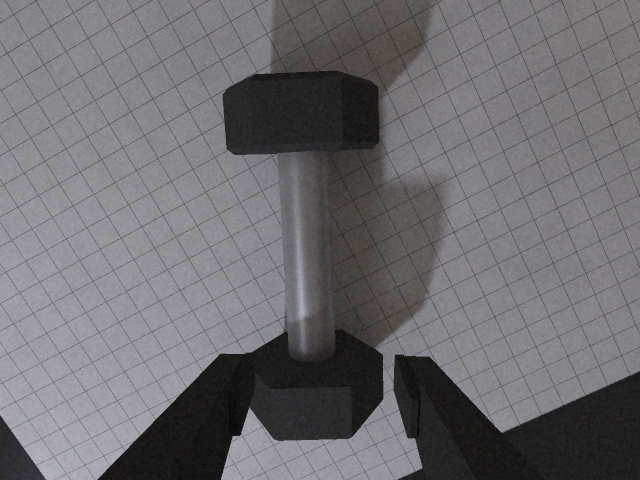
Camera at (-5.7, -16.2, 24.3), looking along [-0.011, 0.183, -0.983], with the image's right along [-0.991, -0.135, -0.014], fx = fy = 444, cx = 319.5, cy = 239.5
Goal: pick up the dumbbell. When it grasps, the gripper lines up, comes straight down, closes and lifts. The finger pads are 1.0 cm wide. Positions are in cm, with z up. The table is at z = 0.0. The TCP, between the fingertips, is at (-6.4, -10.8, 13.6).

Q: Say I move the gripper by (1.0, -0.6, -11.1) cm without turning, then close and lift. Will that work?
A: Yes.

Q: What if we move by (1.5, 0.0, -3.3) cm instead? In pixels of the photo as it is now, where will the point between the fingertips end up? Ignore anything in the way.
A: (281, 317)

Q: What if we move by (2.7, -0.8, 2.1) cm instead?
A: (201, 363)

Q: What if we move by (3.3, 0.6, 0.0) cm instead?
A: (196, 376)

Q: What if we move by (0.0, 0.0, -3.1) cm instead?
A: (324, 325)

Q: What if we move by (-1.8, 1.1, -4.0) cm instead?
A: (370, 352)

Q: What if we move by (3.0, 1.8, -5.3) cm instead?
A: (242, 338)

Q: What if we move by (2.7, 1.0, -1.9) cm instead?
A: (233, 358)
